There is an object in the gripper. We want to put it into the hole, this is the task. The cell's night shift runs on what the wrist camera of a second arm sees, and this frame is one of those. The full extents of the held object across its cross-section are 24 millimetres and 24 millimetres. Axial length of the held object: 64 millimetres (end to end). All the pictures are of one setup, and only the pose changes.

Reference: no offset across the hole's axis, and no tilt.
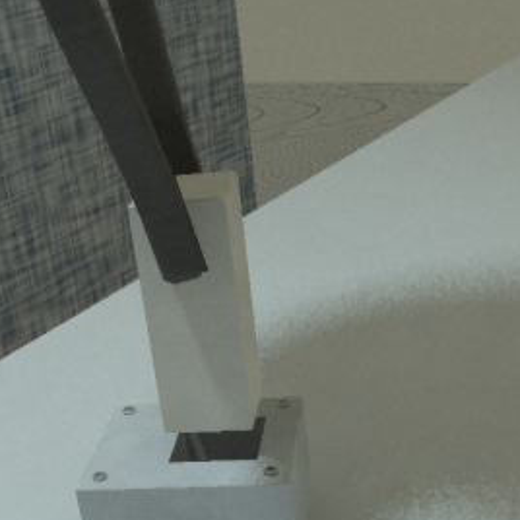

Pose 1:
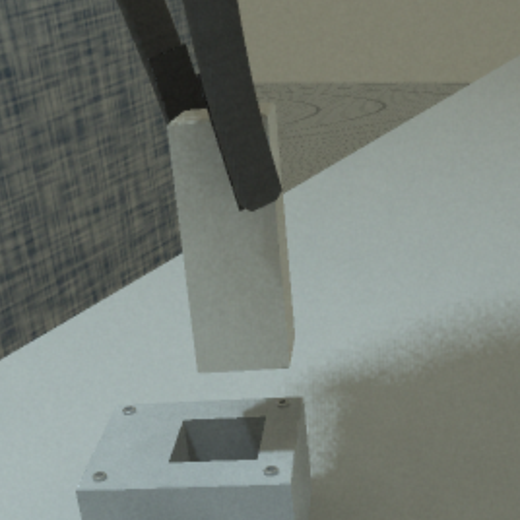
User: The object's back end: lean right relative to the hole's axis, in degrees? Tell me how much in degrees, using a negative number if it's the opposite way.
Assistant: 1

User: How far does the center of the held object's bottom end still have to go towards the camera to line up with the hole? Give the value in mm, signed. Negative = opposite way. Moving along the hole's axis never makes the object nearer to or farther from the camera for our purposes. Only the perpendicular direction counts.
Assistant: -2.2

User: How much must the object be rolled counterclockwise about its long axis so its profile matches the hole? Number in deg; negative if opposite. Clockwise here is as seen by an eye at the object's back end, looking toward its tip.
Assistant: -1

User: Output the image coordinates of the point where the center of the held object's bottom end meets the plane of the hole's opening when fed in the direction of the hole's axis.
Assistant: (257, 437)

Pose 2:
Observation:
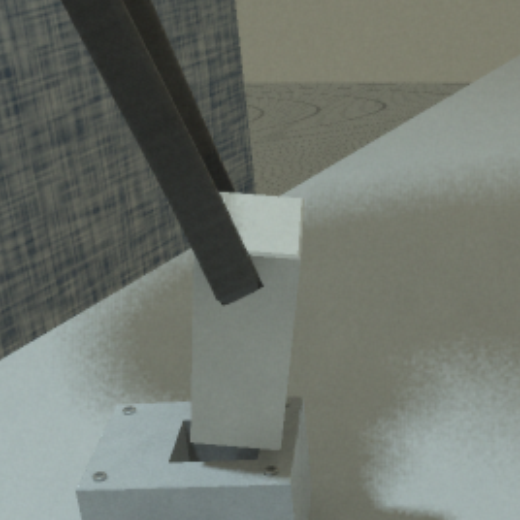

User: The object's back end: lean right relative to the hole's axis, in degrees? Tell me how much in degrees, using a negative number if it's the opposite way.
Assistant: 7

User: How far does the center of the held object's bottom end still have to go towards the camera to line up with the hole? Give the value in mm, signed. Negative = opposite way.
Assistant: -4.6

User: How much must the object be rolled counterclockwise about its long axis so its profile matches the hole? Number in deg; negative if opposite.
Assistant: -2

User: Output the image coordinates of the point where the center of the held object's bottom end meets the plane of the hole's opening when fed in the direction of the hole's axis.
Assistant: (242, 443)

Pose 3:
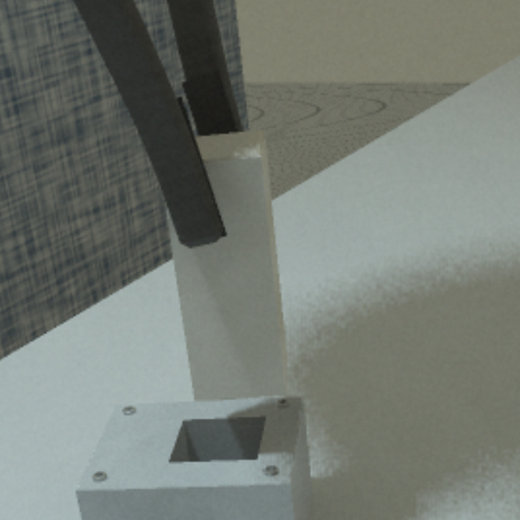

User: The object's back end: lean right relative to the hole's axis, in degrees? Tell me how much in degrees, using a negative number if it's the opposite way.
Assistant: 0

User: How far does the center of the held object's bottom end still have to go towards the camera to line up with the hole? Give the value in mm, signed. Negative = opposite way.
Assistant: -1.8

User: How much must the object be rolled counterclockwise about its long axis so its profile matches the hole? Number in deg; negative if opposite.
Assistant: -4

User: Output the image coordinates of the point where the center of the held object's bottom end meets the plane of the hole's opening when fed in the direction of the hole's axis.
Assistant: (249, 437)

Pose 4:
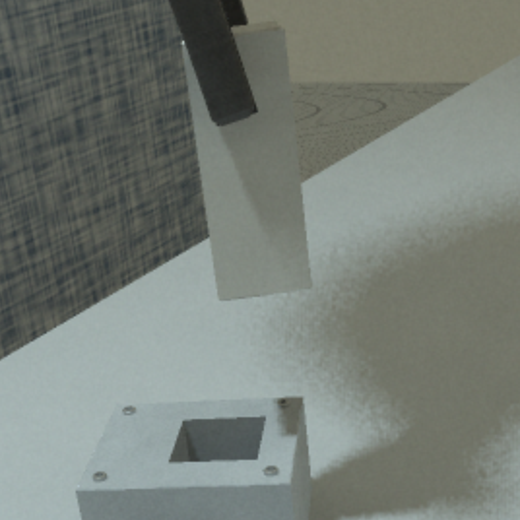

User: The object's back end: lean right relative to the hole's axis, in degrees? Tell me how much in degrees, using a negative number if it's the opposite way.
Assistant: -1

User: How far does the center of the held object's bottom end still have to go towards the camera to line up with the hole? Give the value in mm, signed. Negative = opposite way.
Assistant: 3.8

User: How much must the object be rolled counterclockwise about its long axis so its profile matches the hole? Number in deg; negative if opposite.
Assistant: -9

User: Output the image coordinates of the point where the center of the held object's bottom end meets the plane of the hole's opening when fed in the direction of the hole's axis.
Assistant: (278, 425)

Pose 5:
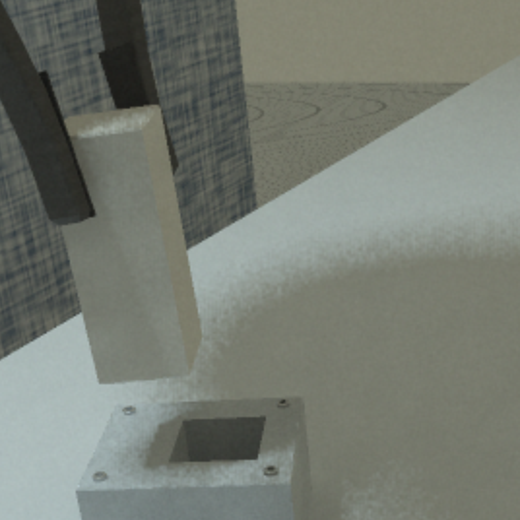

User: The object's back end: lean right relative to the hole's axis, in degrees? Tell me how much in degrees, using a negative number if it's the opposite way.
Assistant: -2

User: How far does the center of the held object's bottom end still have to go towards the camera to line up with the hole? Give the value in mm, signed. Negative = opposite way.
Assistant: -3.3

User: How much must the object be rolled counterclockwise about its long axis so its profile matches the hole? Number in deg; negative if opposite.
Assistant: -1

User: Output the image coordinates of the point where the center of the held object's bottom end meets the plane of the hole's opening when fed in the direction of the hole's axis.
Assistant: (167, 452)

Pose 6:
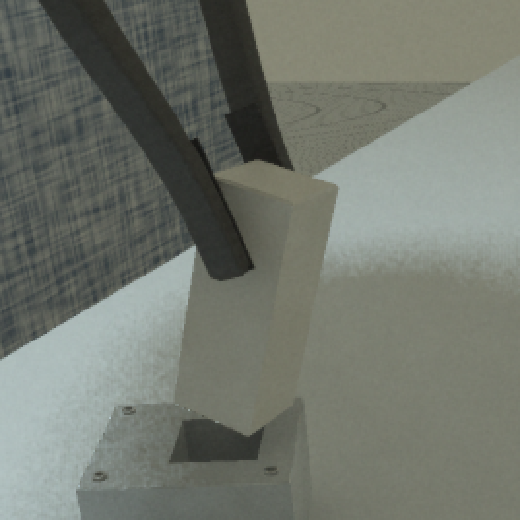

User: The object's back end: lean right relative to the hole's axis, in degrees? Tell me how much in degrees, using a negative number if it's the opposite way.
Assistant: 15

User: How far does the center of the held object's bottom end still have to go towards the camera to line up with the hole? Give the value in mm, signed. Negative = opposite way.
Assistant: -3.5

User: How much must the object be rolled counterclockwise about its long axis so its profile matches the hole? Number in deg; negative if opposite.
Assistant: 24

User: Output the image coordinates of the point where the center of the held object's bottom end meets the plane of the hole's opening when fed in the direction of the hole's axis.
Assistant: (238, 442)

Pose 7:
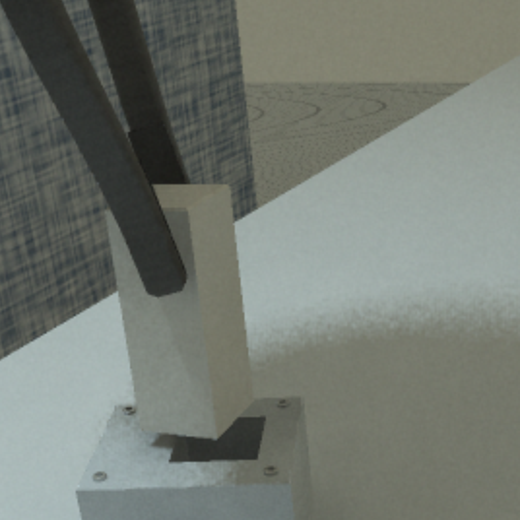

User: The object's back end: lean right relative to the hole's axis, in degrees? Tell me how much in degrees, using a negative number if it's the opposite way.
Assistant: 1

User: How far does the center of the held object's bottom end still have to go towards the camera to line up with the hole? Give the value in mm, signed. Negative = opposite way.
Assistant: 5.2

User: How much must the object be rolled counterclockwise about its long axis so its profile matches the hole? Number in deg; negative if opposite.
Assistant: 18

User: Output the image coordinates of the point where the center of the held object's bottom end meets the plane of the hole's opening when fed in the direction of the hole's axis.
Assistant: (200, 432)
